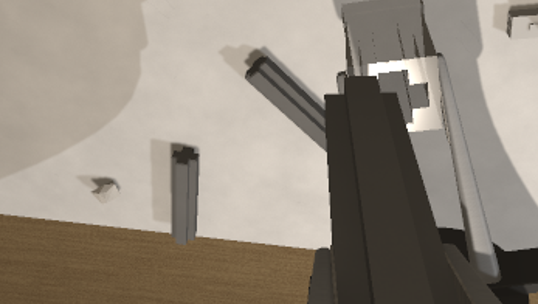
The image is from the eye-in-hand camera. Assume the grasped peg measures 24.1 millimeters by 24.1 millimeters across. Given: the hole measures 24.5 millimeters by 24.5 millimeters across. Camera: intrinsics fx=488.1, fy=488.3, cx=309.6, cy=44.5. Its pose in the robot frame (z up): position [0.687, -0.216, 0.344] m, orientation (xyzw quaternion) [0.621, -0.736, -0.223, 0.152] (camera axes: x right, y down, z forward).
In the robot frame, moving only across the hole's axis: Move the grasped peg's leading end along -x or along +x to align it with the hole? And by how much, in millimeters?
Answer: 11 mm -x
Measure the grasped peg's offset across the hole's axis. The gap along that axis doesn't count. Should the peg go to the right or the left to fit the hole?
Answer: It should go to the right.
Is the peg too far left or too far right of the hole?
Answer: left
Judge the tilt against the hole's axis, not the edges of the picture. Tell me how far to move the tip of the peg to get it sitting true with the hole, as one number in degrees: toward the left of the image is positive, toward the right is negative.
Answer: -3.8°
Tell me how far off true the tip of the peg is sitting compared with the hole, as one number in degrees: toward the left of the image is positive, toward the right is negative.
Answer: 3.8°
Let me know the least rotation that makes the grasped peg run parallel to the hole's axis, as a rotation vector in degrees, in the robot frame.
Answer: [-4, 0, 0]
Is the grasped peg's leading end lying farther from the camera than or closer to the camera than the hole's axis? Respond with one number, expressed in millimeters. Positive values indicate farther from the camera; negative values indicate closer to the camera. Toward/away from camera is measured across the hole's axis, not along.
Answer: -11
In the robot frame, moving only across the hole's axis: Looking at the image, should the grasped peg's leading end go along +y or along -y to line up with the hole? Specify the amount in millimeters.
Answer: 13 mm -y
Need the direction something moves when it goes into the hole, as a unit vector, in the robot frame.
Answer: [-0.05, 0.01, -1.00]
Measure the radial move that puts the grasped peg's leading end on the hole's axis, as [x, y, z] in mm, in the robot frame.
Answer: [-10.9, -12.8, 0.5]
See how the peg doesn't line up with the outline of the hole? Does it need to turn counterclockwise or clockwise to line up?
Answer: counterclockwise
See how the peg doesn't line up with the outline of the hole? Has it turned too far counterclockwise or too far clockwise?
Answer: clockwise
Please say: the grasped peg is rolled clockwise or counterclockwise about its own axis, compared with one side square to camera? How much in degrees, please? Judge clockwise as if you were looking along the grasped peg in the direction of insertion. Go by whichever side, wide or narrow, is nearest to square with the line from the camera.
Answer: 8.8 deg clockwise
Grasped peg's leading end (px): [359, 104]
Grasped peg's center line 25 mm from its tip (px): [367, 152]
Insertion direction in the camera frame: [0.06, -0.47, 0.88]
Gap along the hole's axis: 16 mm
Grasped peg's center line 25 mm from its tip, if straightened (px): [362, 153]
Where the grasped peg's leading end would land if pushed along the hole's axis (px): [358, 78]
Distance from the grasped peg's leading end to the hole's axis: 17 mm
